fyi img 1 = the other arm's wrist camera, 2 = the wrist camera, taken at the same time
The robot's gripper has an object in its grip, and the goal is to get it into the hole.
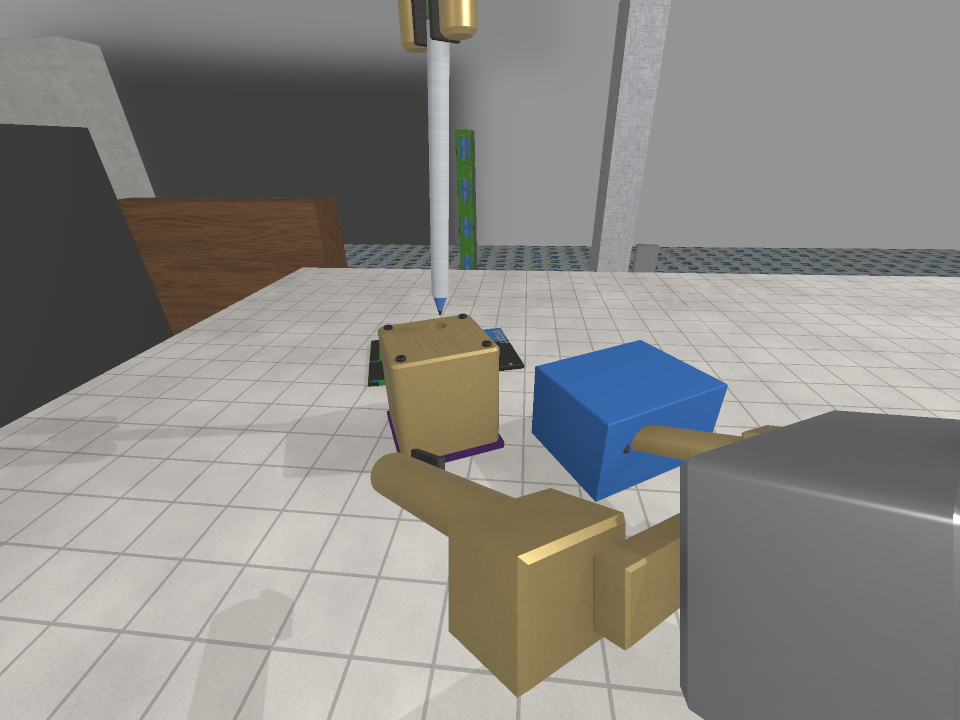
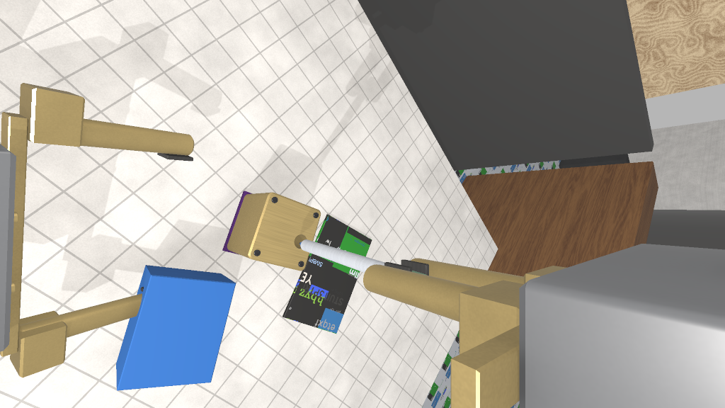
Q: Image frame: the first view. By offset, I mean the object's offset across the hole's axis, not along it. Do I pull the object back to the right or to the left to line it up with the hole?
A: left
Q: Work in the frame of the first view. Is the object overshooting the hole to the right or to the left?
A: right
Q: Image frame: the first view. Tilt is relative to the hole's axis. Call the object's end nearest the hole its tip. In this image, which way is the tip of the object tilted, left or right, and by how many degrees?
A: Left, 3 degrees
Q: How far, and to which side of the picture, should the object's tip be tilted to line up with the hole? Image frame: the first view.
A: 3° to the right
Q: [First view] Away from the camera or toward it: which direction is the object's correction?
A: Away from the camera.
